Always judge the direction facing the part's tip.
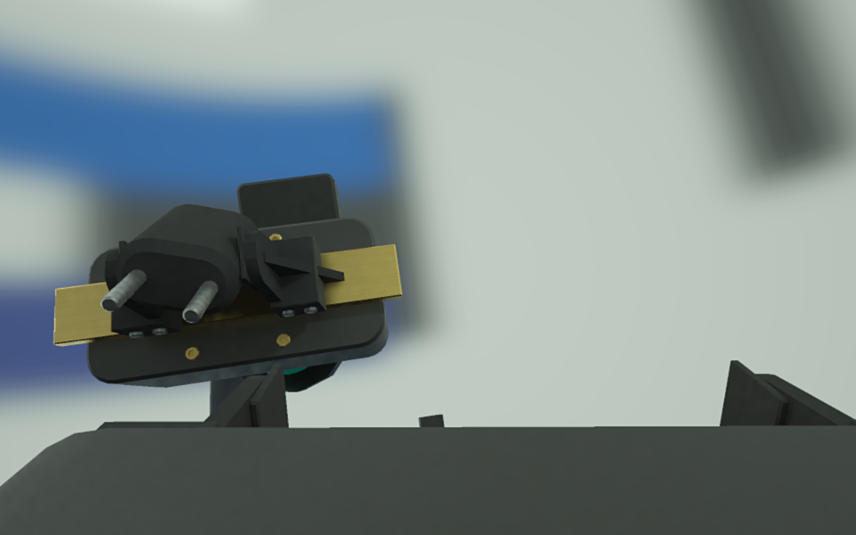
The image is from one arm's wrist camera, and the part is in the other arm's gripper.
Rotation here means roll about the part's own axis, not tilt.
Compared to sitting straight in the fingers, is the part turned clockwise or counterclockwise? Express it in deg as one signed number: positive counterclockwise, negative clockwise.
-19

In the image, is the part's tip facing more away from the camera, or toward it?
Toward
